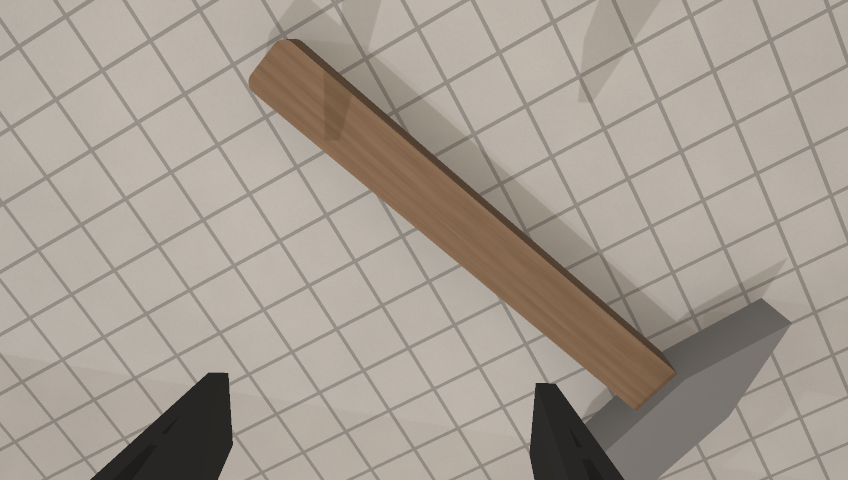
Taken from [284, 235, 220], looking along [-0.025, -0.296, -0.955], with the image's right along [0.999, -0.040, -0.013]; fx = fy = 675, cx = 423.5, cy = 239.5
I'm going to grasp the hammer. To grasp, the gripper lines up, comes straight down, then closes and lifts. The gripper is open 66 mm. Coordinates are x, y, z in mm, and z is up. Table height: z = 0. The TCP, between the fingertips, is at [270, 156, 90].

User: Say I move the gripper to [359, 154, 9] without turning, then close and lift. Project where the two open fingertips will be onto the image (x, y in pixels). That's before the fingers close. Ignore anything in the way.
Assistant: [568, 274] and [768, 281]

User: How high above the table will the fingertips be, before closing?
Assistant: 9 mm

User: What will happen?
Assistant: A finger hits the hammer on the way in.

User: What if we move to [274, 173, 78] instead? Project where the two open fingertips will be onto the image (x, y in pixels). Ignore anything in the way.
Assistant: [252, 315] and [542, 325]

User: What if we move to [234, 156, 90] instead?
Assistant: [67, 414] and [367, 423]
